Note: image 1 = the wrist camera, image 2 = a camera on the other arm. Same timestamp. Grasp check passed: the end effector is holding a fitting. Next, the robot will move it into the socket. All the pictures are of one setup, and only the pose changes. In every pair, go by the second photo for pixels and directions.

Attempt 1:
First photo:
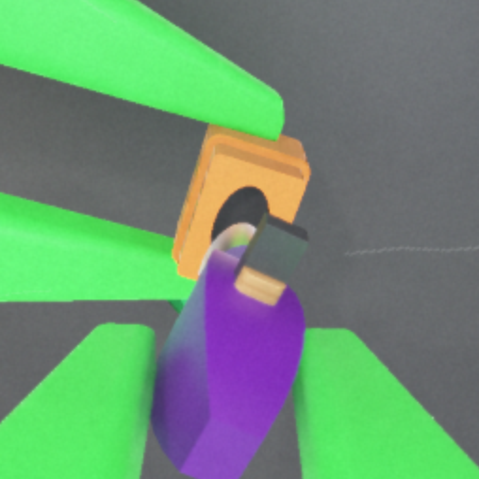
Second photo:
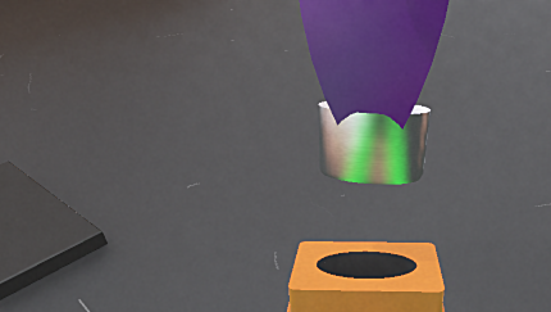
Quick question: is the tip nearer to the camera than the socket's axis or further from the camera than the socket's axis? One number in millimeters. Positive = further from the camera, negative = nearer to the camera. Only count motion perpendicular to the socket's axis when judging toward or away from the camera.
-1.9
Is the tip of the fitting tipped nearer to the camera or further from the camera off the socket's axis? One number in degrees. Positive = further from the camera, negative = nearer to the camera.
0
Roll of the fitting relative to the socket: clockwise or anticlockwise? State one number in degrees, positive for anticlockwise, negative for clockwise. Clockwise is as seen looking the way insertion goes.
-7
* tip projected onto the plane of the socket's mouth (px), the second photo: (368, 269)

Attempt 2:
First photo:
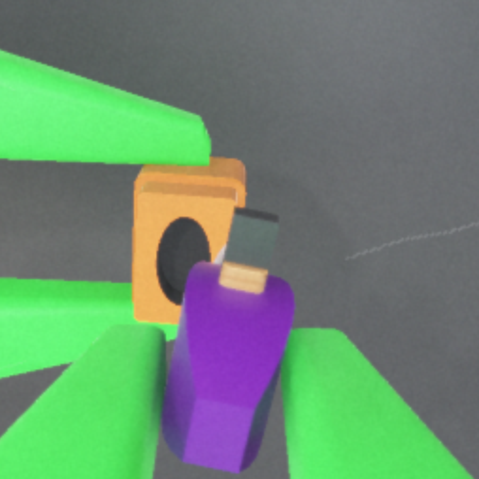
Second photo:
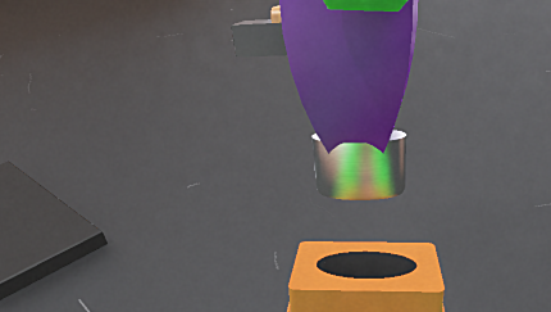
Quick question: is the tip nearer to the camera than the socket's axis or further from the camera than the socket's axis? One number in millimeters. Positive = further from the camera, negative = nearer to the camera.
9.2
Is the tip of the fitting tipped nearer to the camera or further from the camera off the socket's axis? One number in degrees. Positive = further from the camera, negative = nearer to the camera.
1
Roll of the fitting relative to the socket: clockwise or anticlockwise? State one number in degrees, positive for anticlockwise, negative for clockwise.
-7
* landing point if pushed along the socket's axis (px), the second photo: (360, 240)

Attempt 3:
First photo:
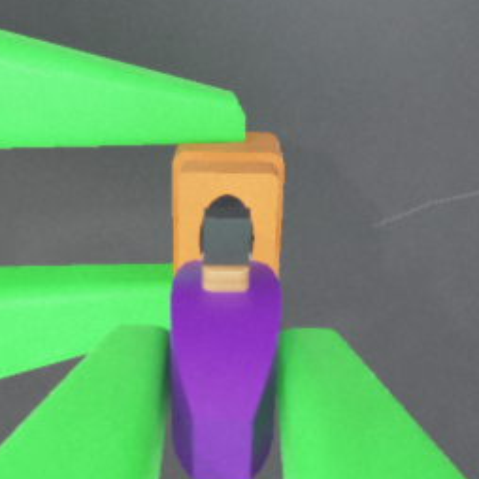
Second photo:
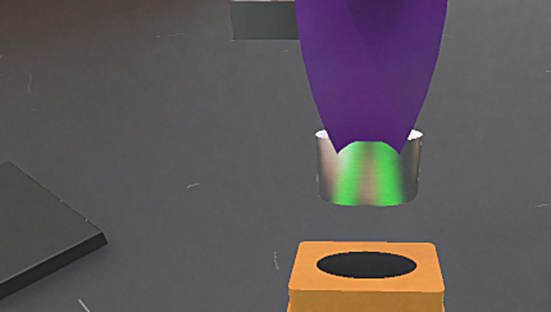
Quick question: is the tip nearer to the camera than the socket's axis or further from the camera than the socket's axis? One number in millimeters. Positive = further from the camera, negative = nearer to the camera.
0.0
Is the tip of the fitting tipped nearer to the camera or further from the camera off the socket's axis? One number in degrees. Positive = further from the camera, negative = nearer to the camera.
0
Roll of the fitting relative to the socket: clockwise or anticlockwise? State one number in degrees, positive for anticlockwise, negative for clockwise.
0
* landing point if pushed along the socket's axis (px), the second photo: (366, 264)
